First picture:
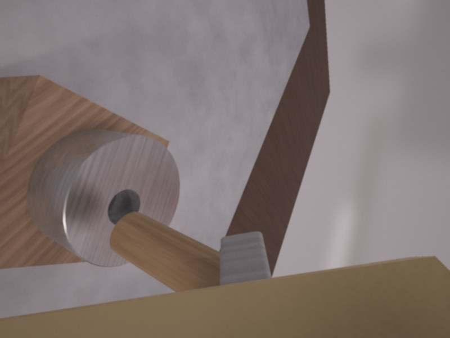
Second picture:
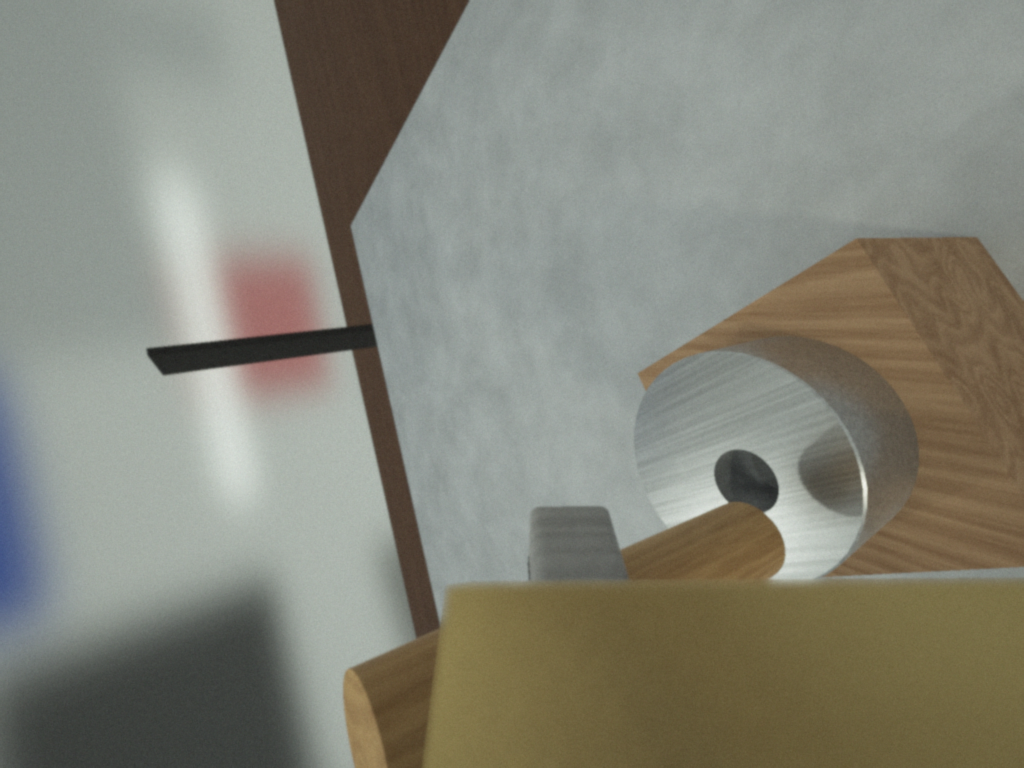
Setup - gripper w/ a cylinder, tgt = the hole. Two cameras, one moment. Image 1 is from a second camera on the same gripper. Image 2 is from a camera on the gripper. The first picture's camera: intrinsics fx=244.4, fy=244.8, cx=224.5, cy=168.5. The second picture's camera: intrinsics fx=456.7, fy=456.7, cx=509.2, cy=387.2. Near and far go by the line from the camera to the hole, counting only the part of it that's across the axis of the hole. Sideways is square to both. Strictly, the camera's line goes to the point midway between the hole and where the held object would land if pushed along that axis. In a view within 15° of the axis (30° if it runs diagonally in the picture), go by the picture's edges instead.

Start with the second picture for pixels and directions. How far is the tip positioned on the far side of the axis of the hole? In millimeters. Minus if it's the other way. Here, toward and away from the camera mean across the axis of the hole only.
-3.7

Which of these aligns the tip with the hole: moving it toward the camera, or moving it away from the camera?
away

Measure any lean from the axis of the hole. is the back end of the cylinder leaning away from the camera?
no

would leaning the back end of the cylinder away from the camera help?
yes

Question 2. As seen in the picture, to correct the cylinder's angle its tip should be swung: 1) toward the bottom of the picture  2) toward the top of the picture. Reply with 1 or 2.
2

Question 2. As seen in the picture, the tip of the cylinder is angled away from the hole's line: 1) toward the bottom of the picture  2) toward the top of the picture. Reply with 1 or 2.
1

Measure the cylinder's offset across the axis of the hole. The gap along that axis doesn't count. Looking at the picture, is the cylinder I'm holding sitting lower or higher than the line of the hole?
lower

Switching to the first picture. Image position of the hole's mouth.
[125, 207]

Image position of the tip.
[129, 232]

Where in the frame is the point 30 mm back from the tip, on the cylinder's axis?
[189, 266]

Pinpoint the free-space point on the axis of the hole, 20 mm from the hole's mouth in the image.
[154, 219]

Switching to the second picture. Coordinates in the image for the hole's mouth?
[744, 481]

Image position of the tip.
[744, 540]

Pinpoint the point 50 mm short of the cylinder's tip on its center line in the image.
[584, 628]

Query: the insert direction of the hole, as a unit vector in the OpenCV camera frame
[0.82, -0.18, 0.54]

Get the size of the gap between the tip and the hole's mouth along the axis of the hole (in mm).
18.3 mm

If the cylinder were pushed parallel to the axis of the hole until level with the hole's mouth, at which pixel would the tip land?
[785, 513]

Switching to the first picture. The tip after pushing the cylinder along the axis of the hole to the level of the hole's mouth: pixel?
[102, 219]

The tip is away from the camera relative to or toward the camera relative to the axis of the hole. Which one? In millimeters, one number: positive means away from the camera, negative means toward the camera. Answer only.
-7.7
